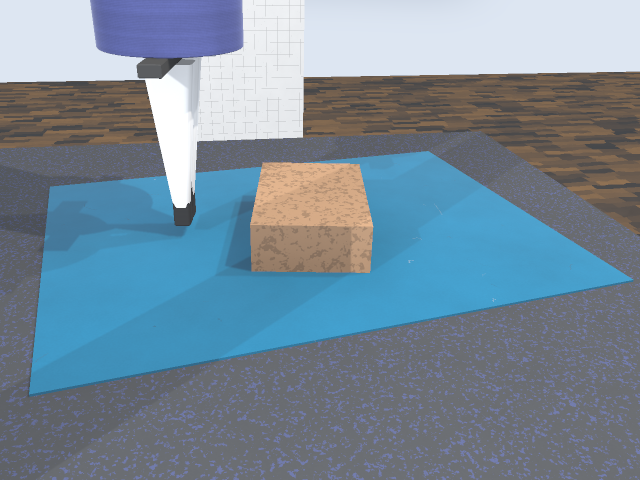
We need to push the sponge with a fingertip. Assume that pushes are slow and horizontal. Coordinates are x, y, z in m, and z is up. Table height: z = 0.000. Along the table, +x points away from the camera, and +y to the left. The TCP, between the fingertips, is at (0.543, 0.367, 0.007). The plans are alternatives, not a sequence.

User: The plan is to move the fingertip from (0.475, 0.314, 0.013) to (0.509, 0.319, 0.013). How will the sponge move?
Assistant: It slides, and turns clockwise by about 10° (seen from above).

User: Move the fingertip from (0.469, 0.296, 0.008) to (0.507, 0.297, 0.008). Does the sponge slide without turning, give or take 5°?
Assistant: Yes

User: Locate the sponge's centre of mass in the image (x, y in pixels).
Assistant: (311, 212)

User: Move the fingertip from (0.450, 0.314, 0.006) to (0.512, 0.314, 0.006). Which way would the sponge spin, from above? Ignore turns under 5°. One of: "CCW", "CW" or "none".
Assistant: CW

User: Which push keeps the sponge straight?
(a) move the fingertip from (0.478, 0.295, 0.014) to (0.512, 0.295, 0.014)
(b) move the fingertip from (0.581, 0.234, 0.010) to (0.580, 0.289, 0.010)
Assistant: (a)

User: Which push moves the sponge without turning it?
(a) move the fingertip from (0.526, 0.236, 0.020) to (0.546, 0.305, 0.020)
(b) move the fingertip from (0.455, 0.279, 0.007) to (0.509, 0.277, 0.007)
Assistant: (a)

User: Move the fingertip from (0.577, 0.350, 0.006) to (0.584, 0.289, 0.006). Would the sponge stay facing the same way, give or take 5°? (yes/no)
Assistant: no

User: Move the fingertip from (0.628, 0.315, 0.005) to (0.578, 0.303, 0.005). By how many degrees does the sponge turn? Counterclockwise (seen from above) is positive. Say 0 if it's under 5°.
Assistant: 0

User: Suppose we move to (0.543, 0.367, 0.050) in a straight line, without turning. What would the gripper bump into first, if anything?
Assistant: Nothing

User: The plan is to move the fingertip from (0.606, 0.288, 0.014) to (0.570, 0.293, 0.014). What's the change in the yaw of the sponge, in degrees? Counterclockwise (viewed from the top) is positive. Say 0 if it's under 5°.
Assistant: 0
